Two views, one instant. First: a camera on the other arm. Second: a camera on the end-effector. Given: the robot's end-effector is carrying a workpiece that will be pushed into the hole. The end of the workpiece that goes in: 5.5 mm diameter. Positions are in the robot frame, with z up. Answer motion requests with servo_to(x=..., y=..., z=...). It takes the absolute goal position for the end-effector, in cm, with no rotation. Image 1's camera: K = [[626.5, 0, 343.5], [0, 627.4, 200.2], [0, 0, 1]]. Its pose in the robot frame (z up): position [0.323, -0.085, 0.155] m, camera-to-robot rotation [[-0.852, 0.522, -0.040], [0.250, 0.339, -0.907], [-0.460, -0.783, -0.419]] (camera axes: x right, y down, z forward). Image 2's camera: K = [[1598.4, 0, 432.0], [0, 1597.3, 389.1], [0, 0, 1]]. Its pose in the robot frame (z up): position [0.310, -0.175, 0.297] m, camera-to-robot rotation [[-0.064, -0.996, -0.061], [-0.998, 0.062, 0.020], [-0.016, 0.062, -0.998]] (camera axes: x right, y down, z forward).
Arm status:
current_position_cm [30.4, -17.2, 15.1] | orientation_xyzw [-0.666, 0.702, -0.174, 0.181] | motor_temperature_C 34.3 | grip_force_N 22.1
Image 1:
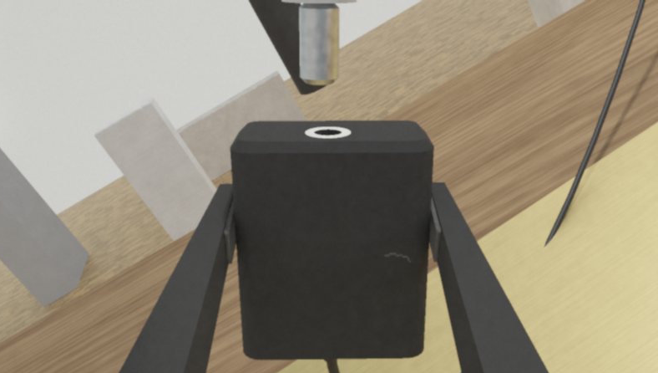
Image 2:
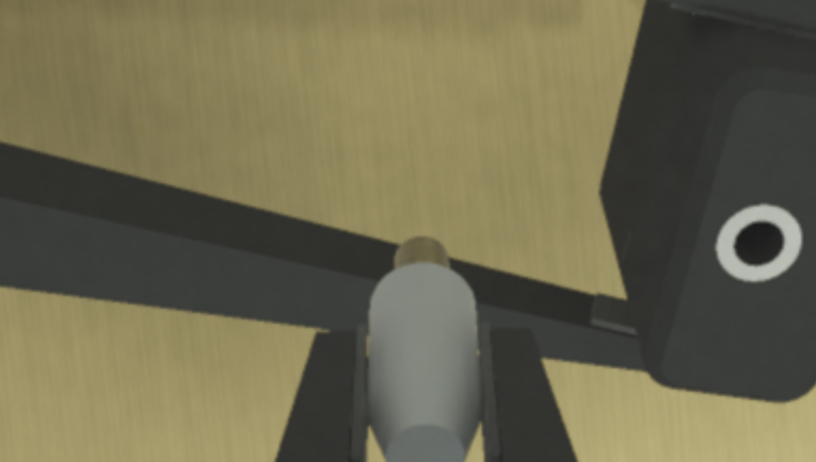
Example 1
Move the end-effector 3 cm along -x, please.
servo_to(x=27.4, y=-17.2, z=15.1)
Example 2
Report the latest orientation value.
[-0.666, 0.702, -0.174, 0.181]
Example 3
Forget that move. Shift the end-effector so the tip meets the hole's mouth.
servo_to(x=30.3, y=-21.0, z=13.1)
